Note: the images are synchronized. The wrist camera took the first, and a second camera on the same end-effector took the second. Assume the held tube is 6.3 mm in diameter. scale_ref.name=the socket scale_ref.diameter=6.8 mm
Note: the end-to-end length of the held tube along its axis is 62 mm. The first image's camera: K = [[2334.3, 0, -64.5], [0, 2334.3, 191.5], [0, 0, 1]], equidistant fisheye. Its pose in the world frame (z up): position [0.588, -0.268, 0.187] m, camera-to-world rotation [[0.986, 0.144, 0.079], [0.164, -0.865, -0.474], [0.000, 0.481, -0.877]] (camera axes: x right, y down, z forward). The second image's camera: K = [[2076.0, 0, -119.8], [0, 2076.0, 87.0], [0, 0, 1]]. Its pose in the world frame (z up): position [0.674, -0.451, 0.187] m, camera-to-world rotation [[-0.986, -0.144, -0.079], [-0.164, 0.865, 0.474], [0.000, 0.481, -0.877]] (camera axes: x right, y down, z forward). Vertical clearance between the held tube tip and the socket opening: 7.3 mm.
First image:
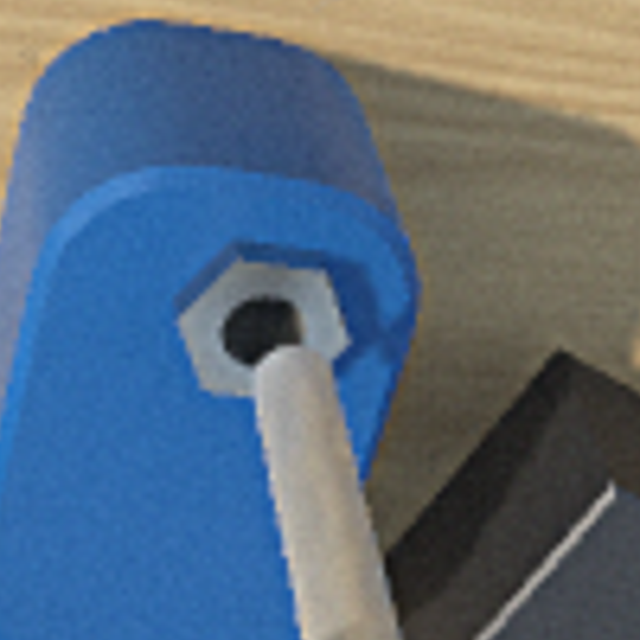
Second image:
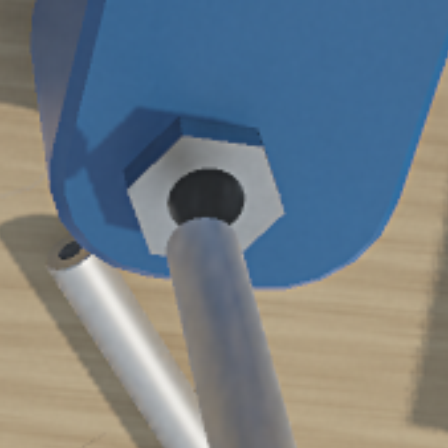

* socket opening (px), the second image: (206, 201)
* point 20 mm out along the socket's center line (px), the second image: (240, 334)
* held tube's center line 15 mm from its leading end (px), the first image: (318, 495)
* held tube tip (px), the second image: (202, 249)
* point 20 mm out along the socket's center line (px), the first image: (296, 480)
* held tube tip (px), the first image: (291, 380)
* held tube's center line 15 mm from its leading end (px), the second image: (228, 353)
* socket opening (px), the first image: (264, 332)
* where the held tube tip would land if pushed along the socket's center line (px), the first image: (280, 329)
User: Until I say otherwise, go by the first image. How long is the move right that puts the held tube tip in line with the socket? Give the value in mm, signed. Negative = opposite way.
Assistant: -1.3
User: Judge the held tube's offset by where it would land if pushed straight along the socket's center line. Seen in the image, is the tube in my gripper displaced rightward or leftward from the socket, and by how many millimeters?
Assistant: Rightward, 1.3 mm
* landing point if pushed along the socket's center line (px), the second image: (191, 203)
